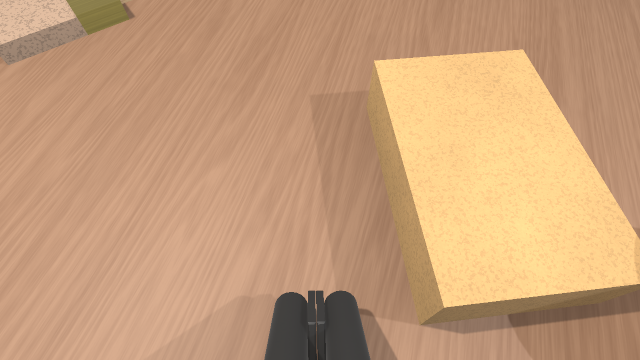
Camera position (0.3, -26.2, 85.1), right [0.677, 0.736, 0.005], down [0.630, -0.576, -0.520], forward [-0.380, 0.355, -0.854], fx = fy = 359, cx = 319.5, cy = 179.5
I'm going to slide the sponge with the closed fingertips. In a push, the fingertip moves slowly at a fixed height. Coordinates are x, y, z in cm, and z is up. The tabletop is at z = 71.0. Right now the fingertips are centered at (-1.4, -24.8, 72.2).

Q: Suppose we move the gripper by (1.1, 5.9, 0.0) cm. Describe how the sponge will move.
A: It slides, and turns counterclockwise by about 20° (seen from above).

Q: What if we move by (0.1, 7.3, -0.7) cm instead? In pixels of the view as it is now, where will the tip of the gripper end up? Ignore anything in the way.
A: (443, 203)

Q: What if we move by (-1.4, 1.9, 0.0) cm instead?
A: (328, 253)

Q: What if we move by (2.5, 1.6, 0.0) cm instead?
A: (403, 345)
